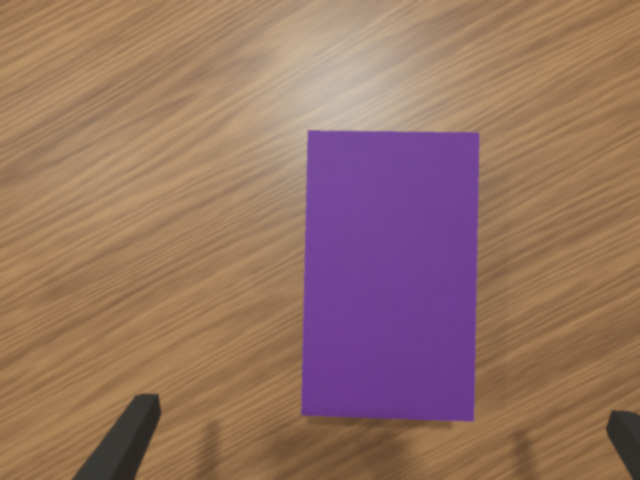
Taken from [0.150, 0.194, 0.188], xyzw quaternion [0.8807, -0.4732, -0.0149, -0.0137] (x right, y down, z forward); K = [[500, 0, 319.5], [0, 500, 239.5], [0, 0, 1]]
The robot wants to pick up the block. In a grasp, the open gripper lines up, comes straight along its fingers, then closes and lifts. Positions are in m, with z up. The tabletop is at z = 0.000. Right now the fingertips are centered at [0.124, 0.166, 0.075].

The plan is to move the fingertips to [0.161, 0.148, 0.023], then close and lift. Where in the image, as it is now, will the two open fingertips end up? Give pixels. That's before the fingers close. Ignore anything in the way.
[322, 290] and [631, 299]

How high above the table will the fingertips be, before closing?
0.023 m

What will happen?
A finger hits the block on the way in.

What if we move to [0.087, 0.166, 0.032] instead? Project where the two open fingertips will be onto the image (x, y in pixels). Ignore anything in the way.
[144, 457] and [465, 471]

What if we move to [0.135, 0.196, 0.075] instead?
[77, 291] and [518, 304]
